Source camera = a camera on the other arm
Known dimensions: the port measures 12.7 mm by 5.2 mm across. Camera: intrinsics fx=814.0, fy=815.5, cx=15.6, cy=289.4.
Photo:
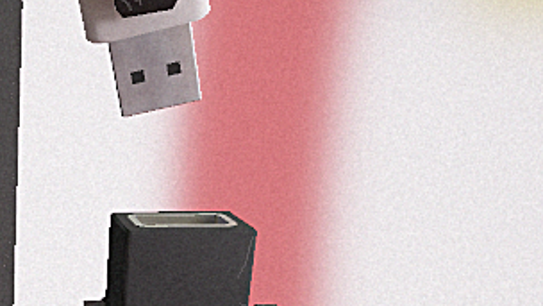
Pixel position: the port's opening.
x=181, y=220

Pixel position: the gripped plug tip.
x=160, y=104

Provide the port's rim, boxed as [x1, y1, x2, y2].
[133, 215, 231, 225]

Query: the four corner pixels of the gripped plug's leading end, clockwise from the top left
x=120, y=109, x=197, y=91, x=202, y=100, x=122, y=118

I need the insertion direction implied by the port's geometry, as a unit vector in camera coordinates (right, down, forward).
[-0.02, 0.94, 0.33]

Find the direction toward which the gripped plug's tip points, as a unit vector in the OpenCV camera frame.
[0.24, 0.84, 0.49]

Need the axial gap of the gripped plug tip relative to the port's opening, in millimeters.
15

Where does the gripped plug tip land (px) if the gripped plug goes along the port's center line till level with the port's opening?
x=153, y=198

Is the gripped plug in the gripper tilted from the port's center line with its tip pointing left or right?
right

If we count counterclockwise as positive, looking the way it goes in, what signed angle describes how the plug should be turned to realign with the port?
10°

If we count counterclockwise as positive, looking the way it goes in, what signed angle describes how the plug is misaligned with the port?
-10°

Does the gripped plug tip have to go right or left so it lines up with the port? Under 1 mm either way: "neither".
right

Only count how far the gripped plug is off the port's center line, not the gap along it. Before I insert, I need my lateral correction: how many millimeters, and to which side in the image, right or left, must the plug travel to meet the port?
4 mm, right

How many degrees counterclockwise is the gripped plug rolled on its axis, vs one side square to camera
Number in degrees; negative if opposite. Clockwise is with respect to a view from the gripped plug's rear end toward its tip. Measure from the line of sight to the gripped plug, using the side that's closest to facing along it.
4

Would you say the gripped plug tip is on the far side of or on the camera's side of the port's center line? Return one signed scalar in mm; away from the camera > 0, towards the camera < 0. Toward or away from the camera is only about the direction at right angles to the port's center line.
13

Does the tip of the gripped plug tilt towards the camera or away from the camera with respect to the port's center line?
away

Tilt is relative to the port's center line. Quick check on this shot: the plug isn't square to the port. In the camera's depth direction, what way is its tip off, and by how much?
Away from the camera, 14°
